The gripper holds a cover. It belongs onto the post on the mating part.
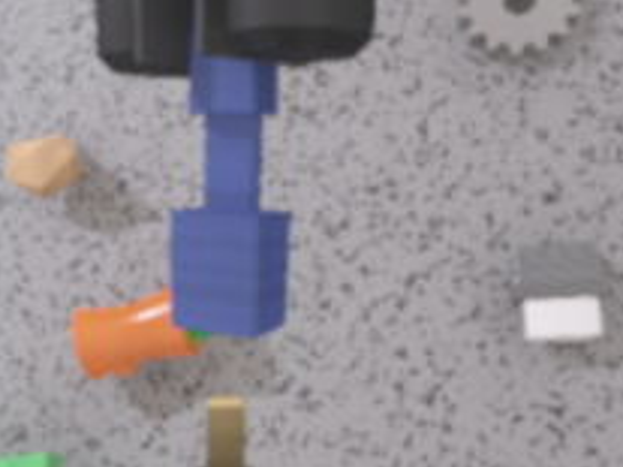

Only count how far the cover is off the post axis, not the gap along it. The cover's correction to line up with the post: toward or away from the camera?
Toward
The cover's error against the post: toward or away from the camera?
Away
